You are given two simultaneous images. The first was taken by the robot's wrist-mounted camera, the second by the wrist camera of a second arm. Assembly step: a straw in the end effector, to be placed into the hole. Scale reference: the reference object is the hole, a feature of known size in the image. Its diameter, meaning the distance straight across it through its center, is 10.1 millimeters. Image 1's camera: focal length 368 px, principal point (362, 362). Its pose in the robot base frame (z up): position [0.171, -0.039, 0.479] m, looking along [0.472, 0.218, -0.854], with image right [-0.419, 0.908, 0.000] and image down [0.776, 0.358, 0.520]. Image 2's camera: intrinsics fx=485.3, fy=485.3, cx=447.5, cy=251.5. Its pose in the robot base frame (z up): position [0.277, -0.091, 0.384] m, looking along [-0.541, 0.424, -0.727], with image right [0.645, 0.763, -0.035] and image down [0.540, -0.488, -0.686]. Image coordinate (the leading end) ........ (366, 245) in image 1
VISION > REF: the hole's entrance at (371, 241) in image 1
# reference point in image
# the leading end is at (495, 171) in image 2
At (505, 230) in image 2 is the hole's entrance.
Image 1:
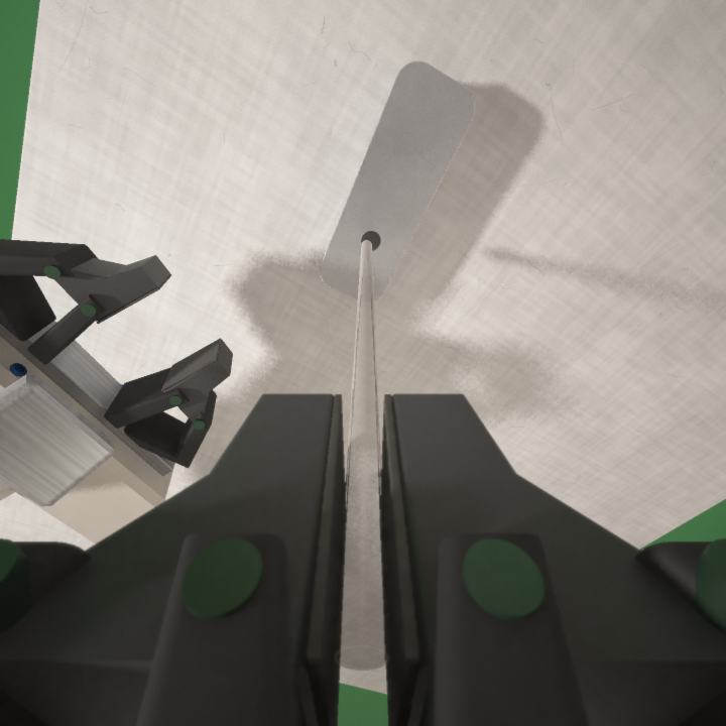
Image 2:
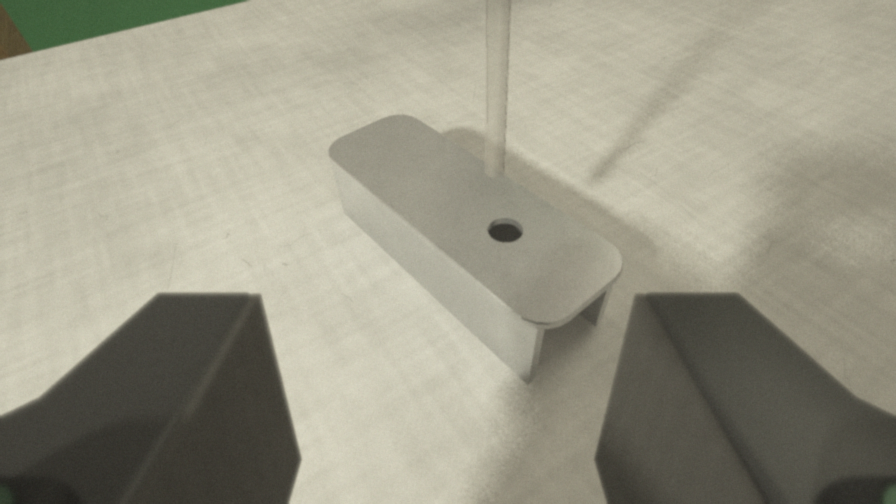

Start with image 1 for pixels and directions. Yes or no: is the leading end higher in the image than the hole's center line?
Yes

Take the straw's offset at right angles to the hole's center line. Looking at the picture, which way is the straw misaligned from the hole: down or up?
Up

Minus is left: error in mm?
-2.4 mm

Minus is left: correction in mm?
2.4 mm

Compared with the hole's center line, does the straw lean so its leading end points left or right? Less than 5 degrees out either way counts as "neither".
neither

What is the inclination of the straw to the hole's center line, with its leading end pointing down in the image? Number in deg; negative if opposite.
+0.9

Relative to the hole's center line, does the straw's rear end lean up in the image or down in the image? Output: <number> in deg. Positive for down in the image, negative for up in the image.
-0.9
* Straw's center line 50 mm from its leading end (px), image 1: (366, 279)
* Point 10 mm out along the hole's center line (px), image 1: (371, 246)
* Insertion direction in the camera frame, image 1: [0.00, -0.52, 0.85]
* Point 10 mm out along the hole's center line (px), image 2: (507, 203)
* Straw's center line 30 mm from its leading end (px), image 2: (497, 54)
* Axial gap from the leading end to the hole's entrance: 21.4 mm
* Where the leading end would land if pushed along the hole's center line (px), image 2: (492, 232)
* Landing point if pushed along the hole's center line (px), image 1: (366, 235)
